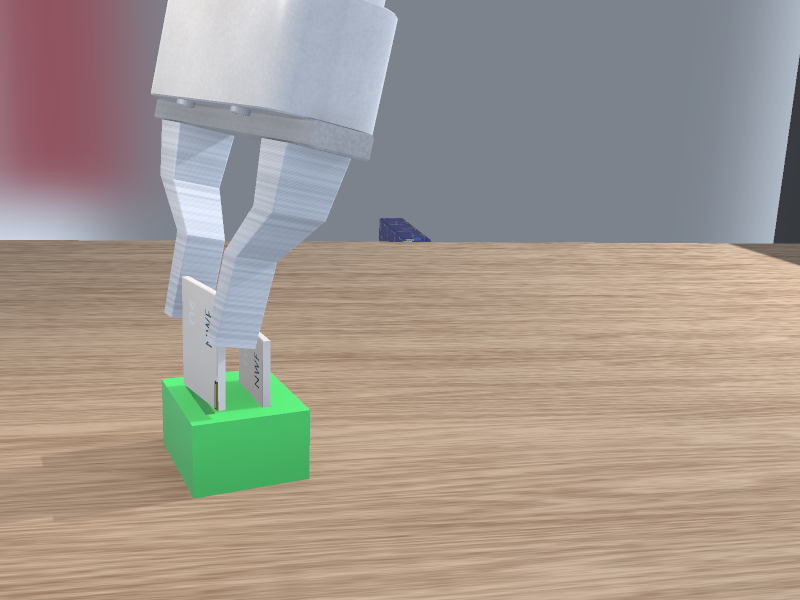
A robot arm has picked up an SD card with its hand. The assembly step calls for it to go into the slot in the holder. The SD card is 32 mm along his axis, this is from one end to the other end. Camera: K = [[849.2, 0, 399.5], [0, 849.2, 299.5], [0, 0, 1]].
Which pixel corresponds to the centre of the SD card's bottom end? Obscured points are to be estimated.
(203, 397)
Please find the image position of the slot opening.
(199, 399)
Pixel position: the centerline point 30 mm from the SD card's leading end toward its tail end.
(202, 292)
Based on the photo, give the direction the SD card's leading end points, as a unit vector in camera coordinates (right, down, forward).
[-0.05, 0.97, 0.25]
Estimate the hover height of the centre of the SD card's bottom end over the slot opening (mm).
2 mm
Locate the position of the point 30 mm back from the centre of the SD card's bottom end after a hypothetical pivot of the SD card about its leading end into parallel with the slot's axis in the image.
(201, 292)
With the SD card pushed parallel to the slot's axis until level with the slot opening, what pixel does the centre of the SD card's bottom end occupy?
(203, 404)
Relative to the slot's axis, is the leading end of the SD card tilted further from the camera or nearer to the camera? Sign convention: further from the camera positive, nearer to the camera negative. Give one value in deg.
+1.4
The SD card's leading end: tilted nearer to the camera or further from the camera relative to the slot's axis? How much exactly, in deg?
Further, 1.4°
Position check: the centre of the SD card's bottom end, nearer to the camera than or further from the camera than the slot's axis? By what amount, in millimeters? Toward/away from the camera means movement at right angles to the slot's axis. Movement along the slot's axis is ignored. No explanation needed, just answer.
Nearer, 4 mm
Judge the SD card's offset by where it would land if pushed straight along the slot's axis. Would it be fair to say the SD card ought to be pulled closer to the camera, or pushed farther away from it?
pushed
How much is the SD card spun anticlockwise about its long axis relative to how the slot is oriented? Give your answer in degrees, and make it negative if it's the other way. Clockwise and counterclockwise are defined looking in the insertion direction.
+9.6
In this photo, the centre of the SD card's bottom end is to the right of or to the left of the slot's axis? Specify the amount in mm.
Right, 1 mm
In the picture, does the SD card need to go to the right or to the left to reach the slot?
It needs to go to the left.
